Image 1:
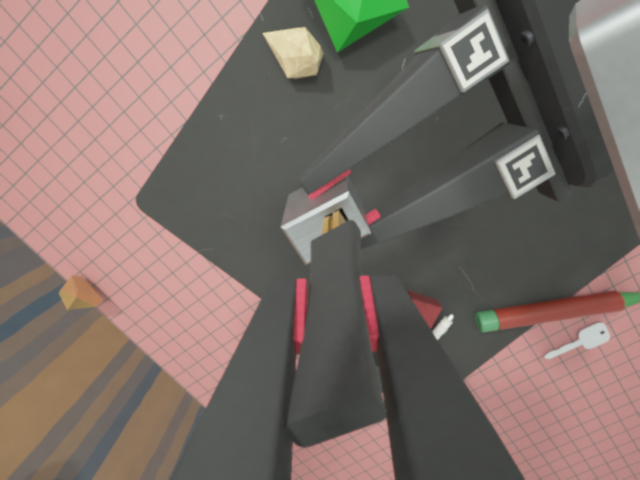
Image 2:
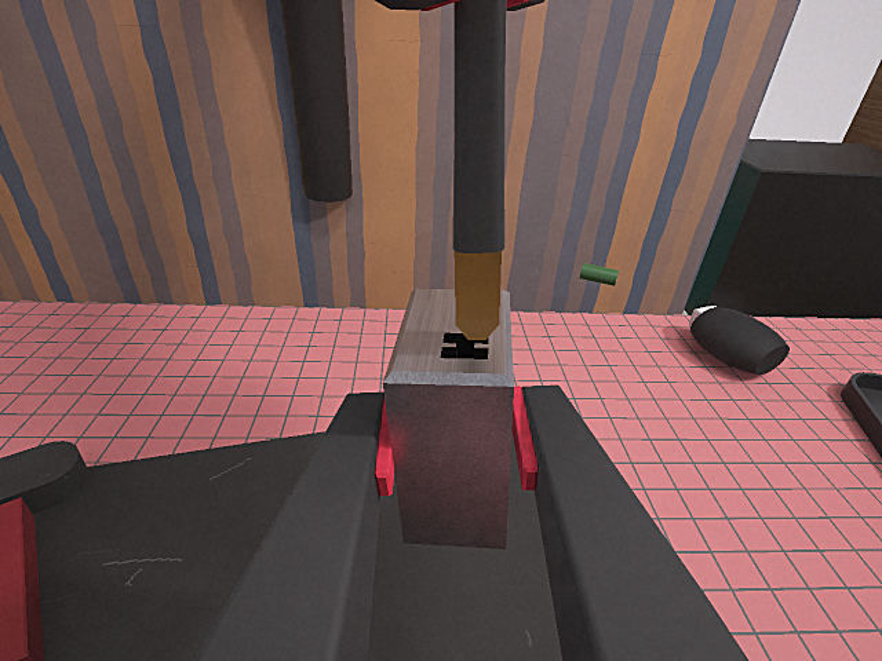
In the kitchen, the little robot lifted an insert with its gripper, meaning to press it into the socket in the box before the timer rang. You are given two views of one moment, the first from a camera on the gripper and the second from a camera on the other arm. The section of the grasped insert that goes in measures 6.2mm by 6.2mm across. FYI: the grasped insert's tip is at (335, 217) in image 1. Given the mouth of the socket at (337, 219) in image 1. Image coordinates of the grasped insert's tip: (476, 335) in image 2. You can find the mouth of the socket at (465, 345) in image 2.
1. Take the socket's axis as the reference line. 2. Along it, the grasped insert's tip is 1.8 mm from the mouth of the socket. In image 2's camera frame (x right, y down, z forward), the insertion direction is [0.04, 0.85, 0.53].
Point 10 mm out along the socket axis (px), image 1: (339, 231)
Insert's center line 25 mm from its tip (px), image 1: (335, 251)
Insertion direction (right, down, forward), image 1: [0.00, -0.44, 0.90]
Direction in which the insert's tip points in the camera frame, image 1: [0.04, -0.45, 0.89]
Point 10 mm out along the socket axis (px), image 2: (464, 287)
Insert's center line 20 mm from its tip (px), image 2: (477, 203)
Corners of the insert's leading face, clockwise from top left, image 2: (468, 331), (485, 331), (485, 340), (468, 340)
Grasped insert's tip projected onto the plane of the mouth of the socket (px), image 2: (476, 345)
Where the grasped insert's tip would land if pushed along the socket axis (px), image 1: (335, 215)
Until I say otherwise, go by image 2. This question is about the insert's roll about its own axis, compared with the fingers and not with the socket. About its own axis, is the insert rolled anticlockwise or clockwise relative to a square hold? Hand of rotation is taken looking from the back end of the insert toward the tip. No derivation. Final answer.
Anticlockwise
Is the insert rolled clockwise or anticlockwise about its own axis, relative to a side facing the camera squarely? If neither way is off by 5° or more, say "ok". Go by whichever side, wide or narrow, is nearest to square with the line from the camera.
ok
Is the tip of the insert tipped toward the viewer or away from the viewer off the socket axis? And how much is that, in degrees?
Toward, 3°
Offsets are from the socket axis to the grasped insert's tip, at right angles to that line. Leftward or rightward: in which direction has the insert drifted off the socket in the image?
Rightward
